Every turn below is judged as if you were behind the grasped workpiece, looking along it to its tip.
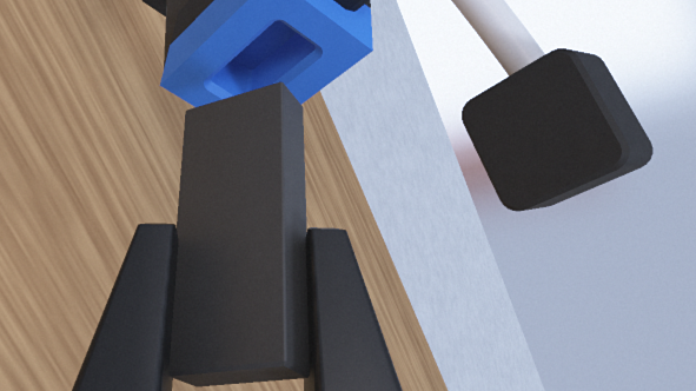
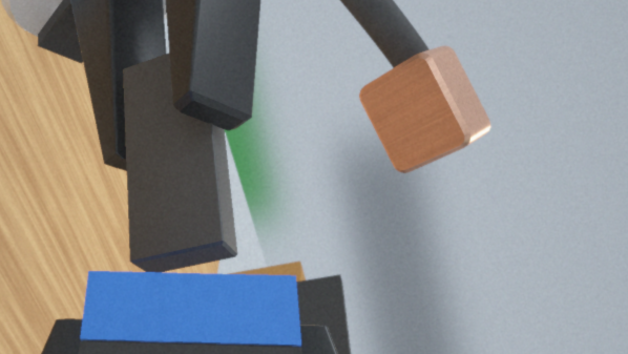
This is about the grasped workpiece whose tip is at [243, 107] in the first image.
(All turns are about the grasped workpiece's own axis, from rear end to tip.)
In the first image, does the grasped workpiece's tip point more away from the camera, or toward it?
Away
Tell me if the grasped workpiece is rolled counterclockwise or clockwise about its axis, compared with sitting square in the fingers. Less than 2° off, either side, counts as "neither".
Counterclockwise
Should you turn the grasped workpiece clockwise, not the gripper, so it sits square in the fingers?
Yes
